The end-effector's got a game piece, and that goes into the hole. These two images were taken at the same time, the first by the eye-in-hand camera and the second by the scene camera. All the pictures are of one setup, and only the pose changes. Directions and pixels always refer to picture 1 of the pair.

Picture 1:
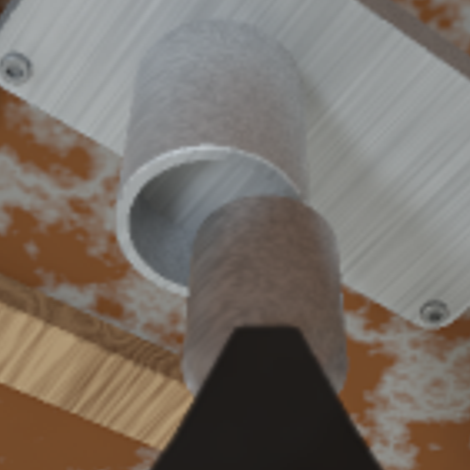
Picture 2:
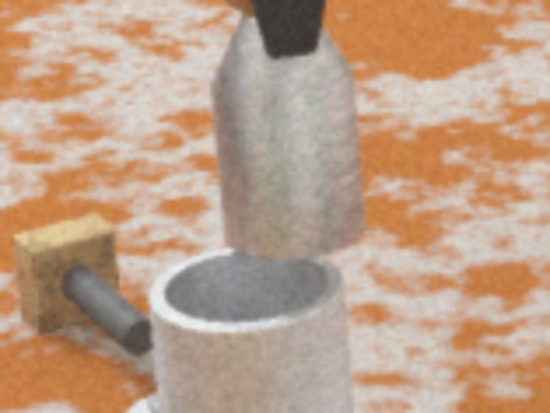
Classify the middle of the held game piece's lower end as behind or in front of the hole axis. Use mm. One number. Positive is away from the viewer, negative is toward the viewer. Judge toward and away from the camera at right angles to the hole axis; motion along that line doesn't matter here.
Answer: -1.0
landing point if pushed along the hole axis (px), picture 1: (265, 225)

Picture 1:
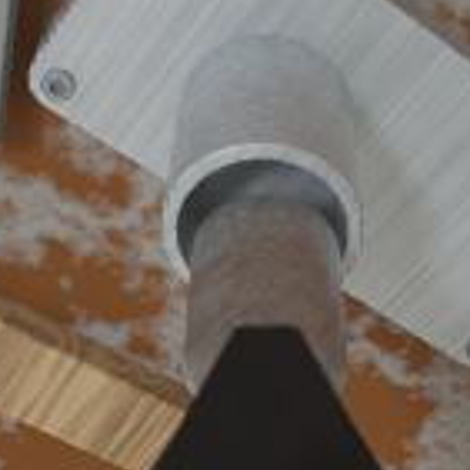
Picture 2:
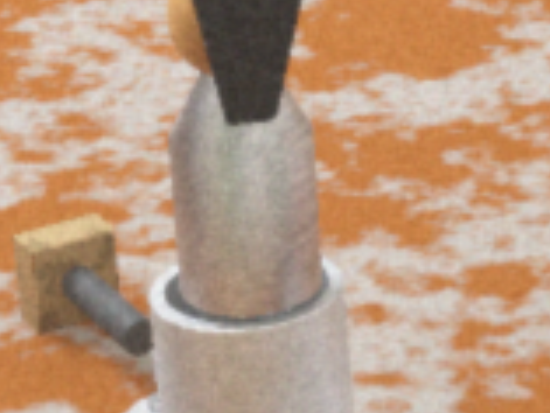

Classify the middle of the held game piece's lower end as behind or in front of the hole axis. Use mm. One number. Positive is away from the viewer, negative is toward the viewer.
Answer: 2.8
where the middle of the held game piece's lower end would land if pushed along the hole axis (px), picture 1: (265, 249)

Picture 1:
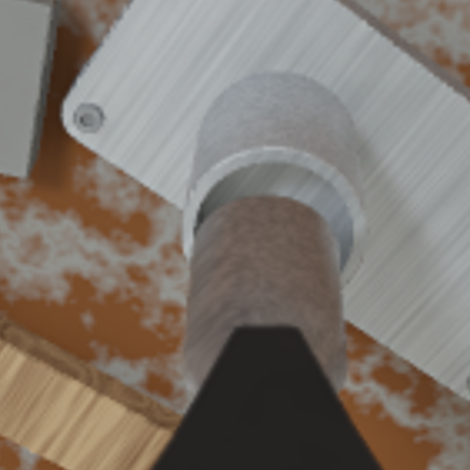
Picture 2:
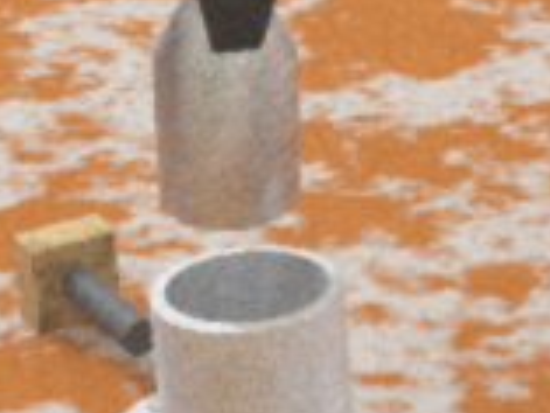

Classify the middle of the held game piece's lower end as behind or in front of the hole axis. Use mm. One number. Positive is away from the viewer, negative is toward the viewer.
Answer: -3.6
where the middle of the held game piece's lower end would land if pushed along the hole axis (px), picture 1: (267, 215)
